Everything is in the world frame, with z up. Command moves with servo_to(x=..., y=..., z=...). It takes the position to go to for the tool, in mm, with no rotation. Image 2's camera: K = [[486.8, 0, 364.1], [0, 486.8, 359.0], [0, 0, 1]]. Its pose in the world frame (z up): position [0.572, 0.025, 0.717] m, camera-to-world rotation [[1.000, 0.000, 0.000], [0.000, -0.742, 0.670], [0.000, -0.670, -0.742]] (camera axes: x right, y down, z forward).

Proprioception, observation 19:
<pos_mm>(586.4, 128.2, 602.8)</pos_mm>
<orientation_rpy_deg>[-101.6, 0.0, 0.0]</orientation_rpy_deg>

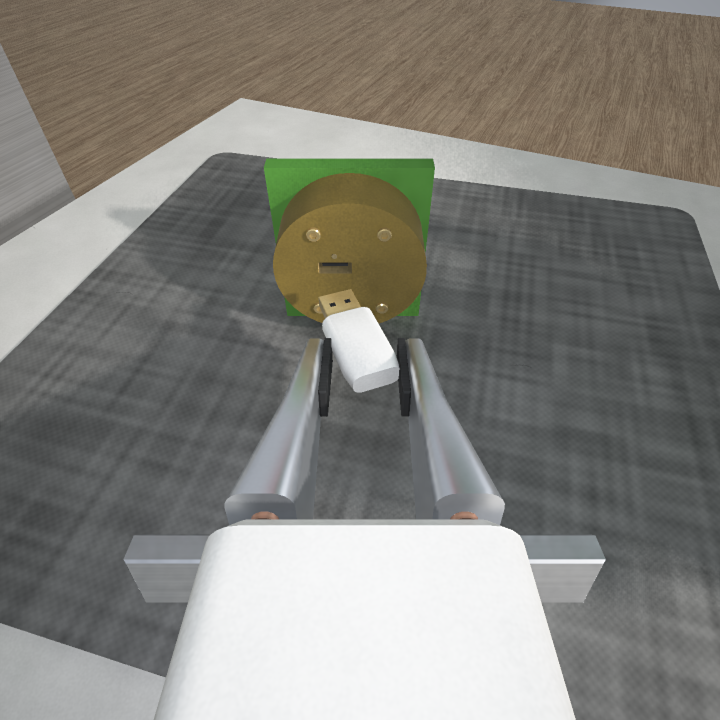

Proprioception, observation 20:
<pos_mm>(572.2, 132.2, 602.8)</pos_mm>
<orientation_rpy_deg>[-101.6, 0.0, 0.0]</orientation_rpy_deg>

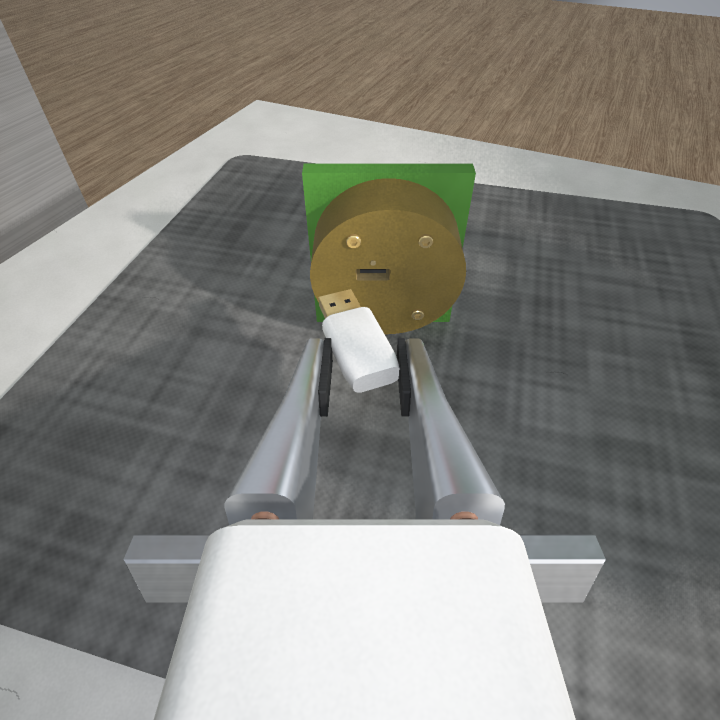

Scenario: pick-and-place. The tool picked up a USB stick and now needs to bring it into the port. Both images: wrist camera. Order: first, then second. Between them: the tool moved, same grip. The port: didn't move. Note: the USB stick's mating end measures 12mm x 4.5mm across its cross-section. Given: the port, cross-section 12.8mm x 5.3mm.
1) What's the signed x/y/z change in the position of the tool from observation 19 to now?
(-14.2, 4.0, 0.0)
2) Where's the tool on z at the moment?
602.8 mm
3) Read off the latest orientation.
[-101.6, 0.0, 0.0]
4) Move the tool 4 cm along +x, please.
servo_to(x=612.2, y=132.2, z=602.8)
